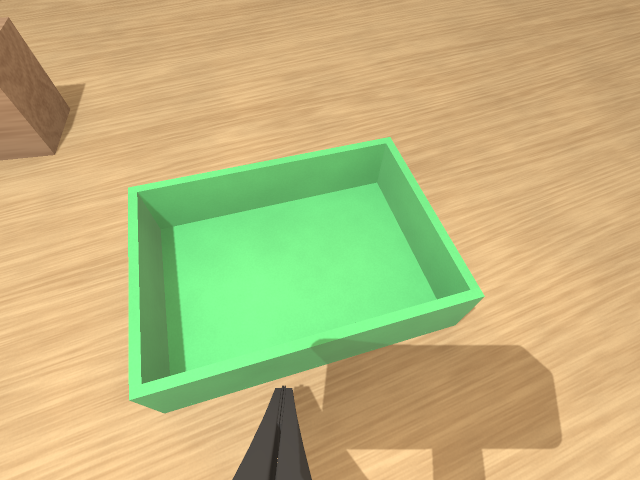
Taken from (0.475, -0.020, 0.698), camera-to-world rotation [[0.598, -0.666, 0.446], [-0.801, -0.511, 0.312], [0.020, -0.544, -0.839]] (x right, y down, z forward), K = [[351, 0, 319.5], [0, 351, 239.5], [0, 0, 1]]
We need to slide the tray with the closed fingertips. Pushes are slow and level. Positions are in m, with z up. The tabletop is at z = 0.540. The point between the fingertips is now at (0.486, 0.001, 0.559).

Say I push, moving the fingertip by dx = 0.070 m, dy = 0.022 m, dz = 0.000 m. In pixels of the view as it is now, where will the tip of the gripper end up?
(344, 241)

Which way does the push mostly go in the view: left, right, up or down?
up

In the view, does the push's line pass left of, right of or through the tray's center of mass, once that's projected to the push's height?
Right of it

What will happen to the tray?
It slides, and turns counterclockwise by about 30° (seen from above).
